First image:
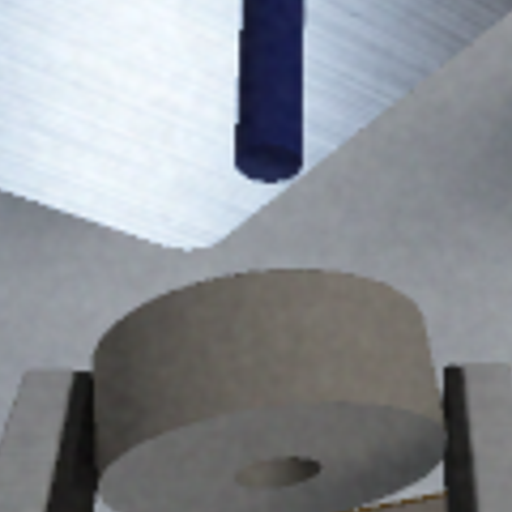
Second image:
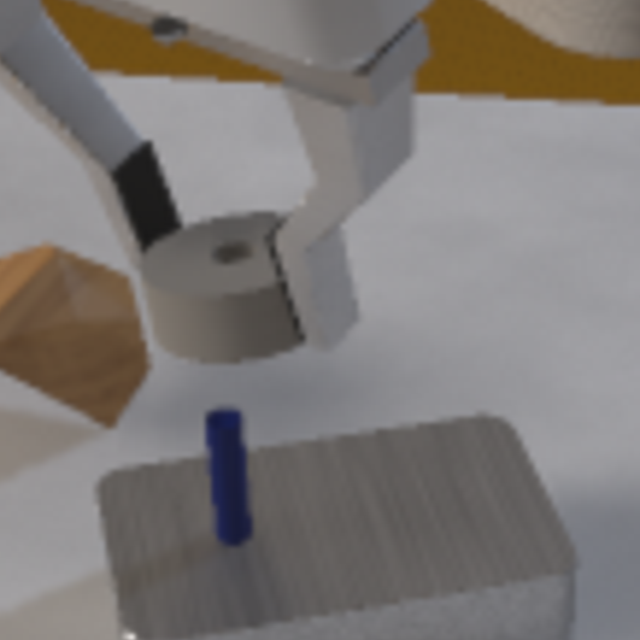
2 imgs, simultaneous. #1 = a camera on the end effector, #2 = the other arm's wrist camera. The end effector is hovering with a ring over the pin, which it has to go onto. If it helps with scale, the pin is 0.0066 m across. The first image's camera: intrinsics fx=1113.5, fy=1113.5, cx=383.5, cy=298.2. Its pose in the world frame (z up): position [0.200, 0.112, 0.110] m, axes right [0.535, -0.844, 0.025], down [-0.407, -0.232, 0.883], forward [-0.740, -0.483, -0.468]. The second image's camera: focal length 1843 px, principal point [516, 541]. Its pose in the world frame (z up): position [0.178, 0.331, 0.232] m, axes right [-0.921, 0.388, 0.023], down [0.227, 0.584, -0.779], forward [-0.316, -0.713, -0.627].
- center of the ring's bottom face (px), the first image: [262, 351]
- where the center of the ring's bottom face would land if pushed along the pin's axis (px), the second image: [253, 401]
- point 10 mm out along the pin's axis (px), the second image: [218, 369]

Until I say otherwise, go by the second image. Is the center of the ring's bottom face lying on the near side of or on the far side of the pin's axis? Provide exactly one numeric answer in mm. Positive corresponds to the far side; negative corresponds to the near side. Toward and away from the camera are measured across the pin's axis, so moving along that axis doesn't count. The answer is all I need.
+4.3
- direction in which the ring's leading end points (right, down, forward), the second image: [0.09, 0.83, 0.56]

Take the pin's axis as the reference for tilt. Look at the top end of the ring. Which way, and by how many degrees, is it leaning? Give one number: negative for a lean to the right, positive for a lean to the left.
+5.6°

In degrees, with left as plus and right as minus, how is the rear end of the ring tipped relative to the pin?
+5.6°
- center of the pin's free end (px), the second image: [223, 418]
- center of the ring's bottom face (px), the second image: [246, 319]
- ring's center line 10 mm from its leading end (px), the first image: [274, 448]
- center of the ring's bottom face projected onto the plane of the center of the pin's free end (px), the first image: [266, 202]

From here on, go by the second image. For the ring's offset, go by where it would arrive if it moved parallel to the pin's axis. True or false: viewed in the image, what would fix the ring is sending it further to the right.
False

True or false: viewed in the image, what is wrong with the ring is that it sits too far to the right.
True
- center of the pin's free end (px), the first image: [268, 163]
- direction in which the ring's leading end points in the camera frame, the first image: [-0.16, -0.87, 0.46]
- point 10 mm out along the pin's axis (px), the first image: [265, 252]

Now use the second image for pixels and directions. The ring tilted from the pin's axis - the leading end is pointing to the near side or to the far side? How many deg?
5.8° to the near side

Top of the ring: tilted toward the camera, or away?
Away
